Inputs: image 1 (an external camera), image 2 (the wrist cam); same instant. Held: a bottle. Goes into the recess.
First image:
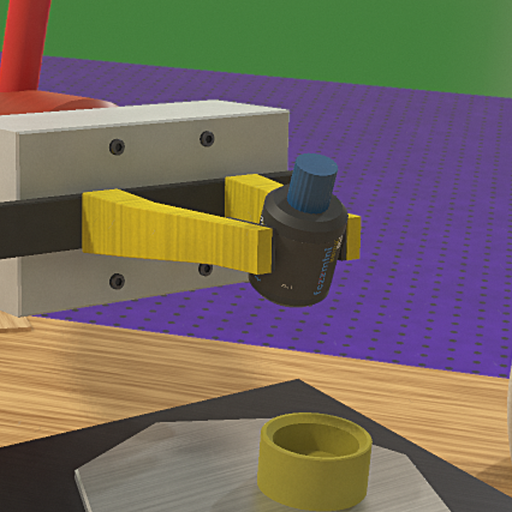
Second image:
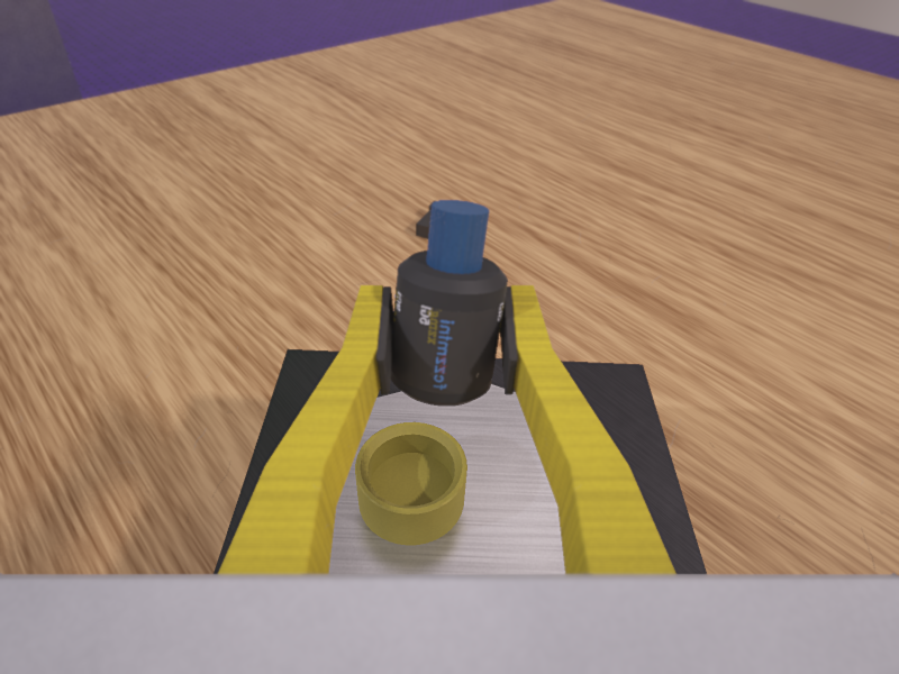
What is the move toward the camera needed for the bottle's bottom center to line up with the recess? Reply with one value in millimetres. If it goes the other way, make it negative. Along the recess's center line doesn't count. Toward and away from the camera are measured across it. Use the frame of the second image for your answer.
-10.0
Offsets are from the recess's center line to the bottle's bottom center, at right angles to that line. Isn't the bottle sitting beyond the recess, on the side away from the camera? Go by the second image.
No
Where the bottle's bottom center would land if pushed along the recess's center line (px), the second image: (435, 494)
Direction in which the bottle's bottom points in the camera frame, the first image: [-0.13, 0.81, 0.58]
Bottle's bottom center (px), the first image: (287, 287)
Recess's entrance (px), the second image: (411, 464)
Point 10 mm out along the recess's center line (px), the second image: (411, 441)
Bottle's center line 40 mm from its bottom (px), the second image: (460, 209)
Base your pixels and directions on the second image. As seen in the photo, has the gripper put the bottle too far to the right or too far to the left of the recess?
It has put it too far to the right.
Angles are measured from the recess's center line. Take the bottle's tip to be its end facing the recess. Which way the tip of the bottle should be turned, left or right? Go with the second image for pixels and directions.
It should be turned to the right.
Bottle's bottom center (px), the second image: (439, 383)
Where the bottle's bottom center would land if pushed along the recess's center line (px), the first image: (275, 427)
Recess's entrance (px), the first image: (316, 435)
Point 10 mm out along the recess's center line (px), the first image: (319, 403)
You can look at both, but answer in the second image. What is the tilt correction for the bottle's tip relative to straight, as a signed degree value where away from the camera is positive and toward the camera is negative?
+16°
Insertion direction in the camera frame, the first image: [-0.04, 0.94, 0.34]
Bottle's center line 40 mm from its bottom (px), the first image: (316, 166)
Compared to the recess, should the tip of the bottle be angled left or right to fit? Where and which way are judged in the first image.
Right.
